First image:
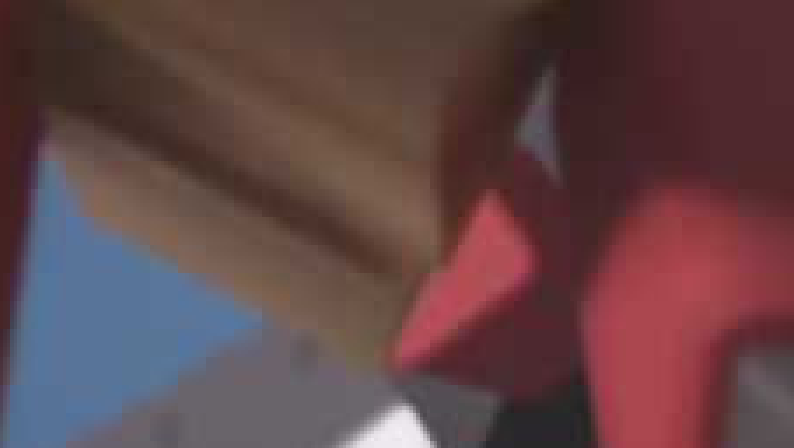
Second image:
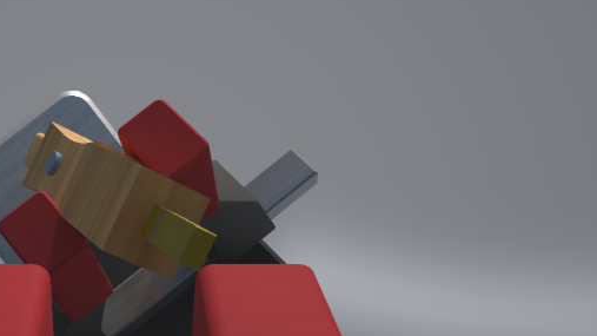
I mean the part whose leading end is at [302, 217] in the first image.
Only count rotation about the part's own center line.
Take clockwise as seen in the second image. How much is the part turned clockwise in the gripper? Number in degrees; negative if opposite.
-28
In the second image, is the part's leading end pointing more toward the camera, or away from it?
Toward
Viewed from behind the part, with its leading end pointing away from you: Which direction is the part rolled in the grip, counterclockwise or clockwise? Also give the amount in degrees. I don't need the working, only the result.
Clockwise, 28 degrees
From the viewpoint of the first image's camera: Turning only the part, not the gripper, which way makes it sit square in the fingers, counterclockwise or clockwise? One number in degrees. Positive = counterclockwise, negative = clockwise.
28
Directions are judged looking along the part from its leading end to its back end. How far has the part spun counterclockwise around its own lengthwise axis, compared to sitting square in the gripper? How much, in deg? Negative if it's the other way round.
28
